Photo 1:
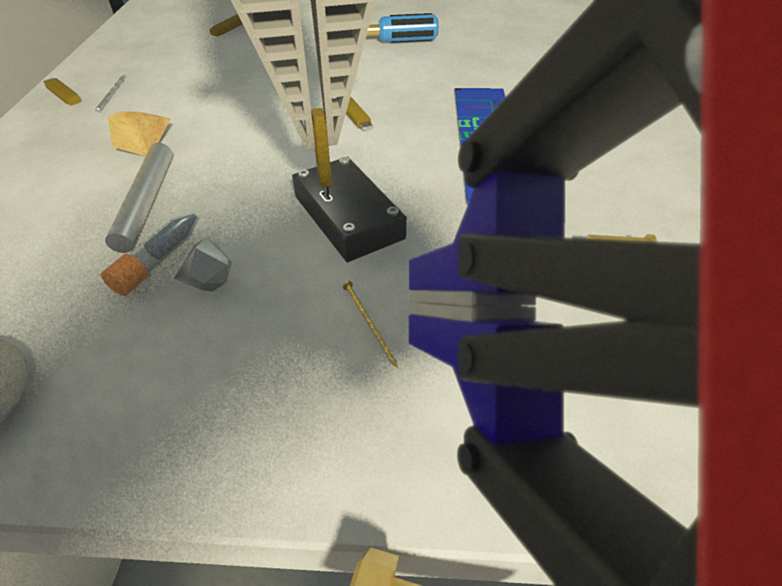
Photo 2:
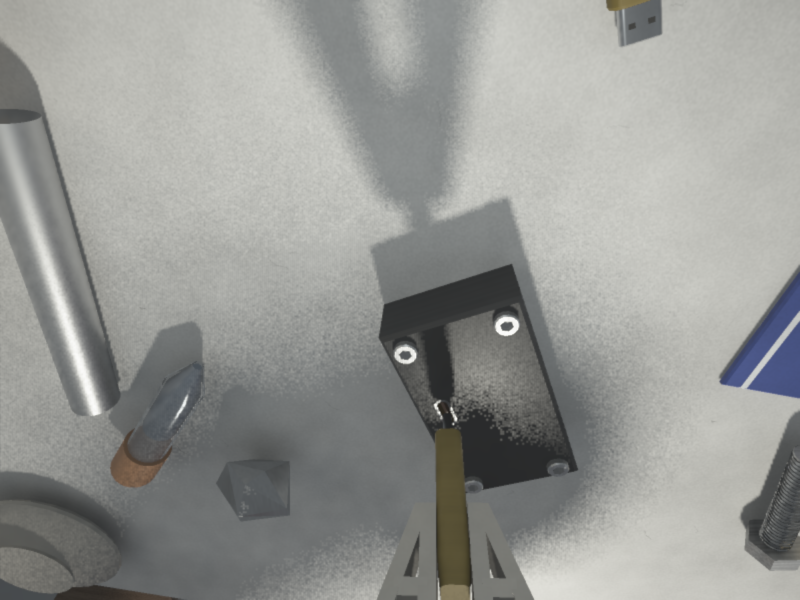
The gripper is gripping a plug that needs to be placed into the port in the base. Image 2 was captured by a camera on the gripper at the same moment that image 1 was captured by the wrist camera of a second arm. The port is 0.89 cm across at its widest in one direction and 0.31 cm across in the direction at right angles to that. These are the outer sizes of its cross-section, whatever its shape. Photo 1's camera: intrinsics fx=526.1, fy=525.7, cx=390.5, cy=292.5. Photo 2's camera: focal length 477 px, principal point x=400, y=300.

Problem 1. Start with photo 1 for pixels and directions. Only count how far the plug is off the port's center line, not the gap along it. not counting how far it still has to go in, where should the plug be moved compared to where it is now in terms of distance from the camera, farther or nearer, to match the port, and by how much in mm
farther, 1.0 mm

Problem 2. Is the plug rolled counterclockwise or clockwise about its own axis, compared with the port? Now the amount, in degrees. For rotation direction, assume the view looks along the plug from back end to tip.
Clockwise, 18°

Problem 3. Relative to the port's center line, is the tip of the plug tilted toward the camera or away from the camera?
Toward

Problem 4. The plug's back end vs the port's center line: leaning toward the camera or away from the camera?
Away

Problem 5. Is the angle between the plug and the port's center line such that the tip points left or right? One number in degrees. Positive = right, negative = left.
0
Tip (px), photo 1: x=326, y=192
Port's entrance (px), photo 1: x=326, y=196
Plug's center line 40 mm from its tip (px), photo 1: x=319, y=125
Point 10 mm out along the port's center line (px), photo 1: x=324, y=181
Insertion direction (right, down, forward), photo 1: [0.00, 0.68, 0.74]
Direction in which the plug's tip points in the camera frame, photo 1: [0.00, 0.71, 0.71]
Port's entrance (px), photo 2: x=445, y=412
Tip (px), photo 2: x=447, y=423
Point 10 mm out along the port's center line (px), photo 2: x=446, y=440
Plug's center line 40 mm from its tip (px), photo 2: x=453, y=562
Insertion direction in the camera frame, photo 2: [0.06, -0.54, 0.84]
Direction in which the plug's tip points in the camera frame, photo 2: [0.05, -0.50, 0.86]
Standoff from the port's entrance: 3.0 mm
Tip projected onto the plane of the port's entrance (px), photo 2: x=447, y=415
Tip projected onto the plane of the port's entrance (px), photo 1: x=326, y=197

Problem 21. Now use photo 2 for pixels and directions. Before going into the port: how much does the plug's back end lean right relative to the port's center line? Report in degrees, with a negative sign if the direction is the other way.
+1
